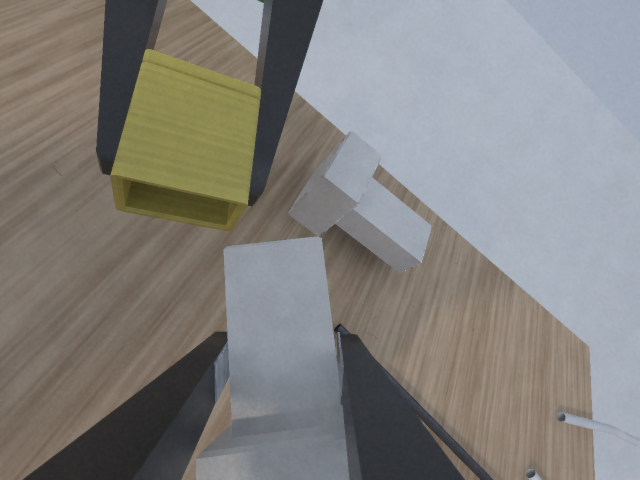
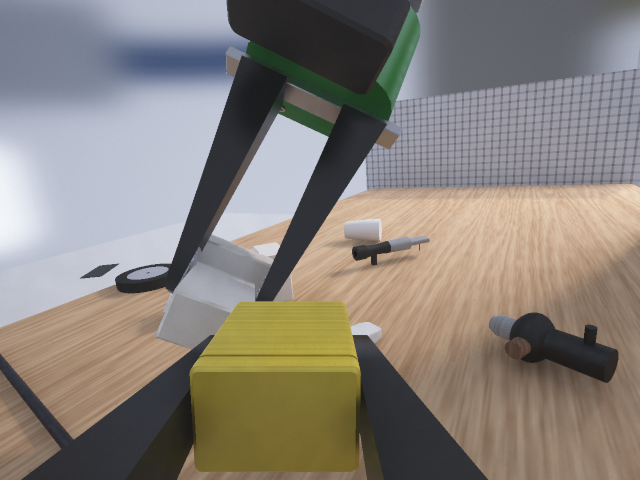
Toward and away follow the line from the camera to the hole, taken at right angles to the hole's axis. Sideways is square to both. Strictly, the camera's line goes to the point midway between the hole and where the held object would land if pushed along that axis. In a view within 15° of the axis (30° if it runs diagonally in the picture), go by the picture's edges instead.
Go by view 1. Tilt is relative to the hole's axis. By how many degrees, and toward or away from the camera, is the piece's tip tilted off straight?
2 degrees, toward the camera.
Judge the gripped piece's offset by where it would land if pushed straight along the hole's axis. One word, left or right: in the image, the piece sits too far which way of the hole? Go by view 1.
right
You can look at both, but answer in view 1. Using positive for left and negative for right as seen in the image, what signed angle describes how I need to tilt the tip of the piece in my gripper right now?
-10°
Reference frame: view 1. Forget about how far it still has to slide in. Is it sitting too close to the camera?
No
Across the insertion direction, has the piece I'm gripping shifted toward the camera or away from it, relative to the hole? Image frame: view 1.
It has shifted away from the camera.
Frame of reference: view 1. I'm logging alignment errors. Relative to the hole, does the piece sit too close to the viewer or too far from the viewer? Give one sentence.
It sits too far from the viewer.
